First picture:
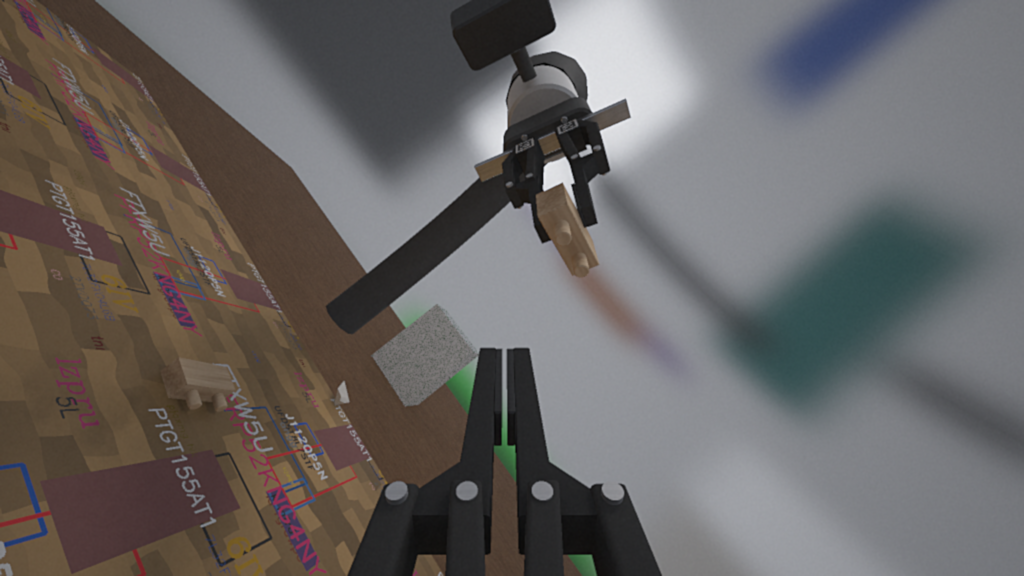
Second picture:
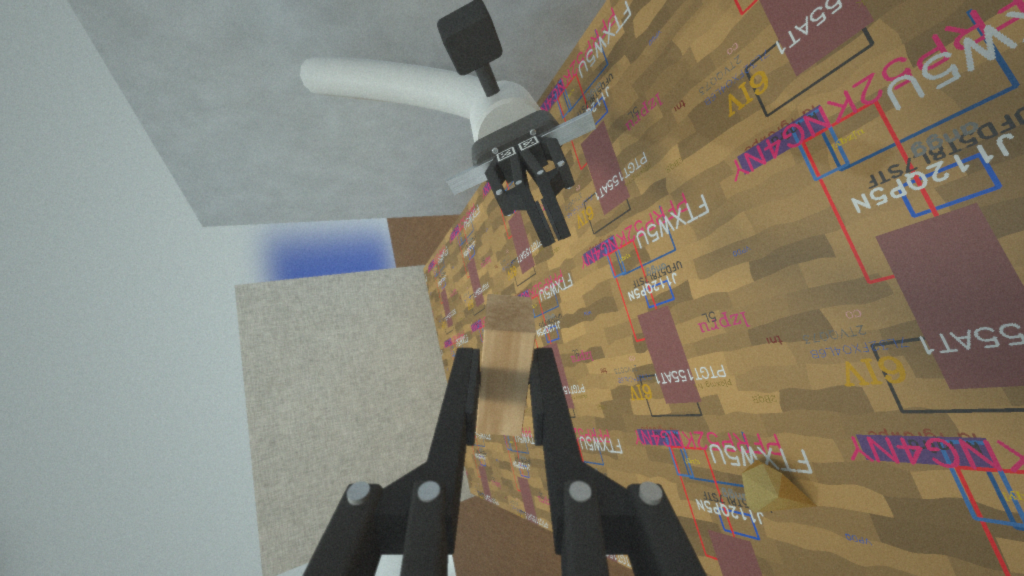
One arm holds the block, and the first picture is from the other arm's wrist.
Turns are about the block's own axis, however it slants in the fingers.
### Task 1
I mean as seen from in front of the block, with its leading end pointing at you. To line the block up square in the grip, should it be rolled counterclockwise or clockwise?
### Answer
clockwise
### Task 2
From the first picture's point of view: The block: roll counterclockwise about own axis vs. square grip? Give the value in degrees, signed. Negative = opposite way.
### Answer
5
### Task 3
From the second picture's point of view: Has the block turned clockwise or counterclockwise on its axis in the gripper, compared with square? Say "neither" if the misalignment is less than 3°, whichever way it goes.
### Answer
clockwise
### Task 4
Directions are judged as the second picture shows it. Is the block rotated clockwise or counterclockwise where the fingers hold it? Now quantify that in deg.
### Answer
clockwise, 5°
